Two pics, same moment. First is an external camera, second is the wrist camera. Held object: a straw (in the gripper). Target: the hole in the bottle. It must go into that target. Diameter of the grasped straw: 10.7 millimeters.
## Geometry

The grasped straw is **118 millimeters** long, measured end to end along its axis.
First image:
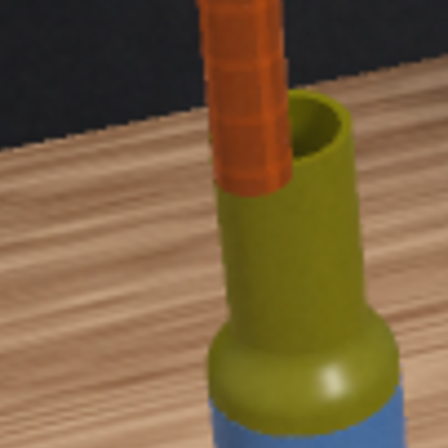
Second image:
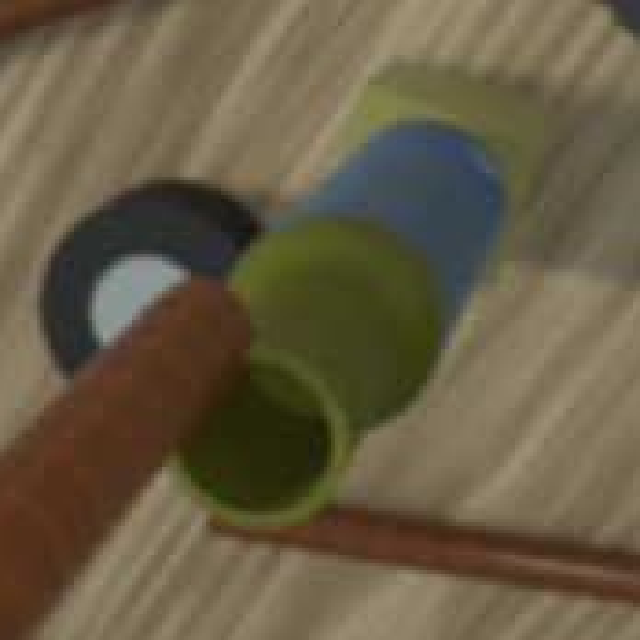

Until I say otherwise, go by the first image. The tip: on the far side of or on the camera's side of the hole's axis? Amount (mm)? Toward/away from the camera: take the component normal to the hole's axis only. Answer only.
11 mm to the camera's side

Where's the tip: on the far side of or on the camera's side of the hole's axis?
camera's side
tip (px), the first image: (253, 174)
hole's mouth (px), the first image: (280, 127)
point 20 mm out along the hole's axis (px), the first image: (268, 0)
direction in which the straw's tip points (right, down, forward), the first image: [0.05, 0.83, 0.56]
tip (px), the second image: (201, 330)
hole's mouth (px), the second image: (251, 437)
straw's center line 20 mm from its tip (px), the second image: (138, 399)
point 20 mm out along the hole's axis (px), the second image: (197, 514)
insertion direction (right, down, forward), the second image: [0.04, -0.26, 0.97]
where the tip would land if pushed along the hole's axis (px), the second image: (201, 329)
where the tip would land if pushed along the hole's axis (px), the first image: (253, 176)
